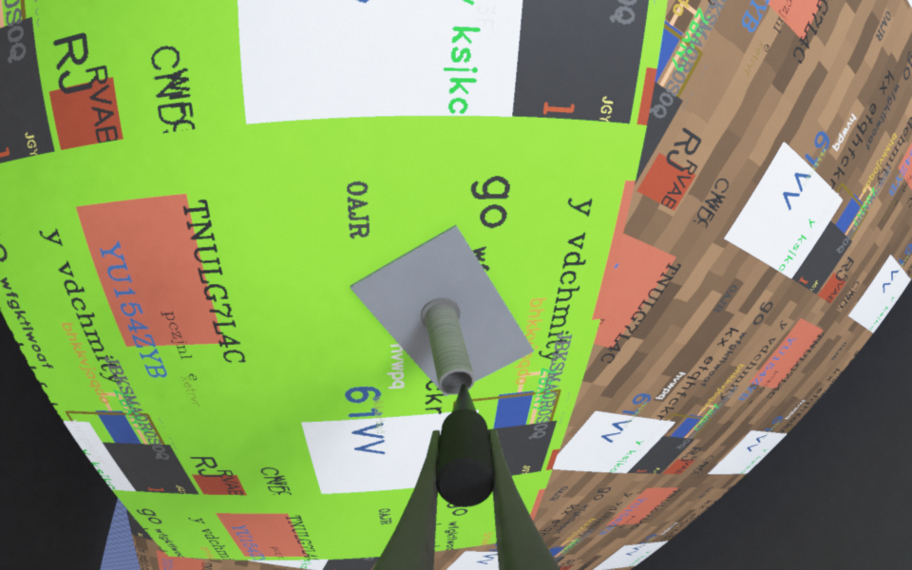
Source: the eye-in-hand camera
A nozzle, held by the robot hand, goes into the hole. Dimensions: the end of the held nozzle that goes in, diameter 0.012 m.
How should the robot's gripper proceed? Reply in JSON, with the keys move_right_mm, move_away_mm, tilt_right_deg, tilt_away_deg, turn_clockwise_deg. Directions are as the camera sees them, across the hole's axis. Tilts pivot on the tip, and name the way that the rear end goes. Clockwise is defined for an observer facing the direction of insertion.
{"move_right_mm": -2.4, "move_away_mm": -0.5, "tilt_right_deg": 4, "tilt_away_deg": 30, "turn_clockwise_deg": 0}
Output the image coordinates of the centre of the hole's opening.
(456, 382)
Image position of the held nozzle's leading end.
(463, 386)
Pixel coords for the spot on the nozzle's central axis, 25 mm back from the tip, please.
(464, 407)
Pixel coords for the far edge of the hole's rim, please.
(459, 393)
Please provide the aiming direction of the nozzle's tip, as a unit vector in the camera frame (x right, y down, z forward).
[0.01, -0.11, 0.99]
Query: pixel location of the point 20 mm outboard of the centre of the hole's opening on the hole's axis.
(465, 418)
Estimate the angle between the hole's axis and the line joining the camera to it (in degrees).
47.1
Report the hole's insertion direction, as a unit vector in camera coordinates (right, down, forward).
[-0.17, -0.56, 0.81]
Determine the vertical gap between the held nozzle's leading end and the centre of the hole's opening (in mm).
3
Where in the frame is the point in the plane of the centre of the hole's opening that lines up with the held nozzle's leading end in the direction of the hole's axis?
(462, 382)
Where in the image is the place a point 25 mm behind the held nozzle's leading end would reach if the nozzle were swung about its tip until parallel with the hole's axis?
(475, 432)
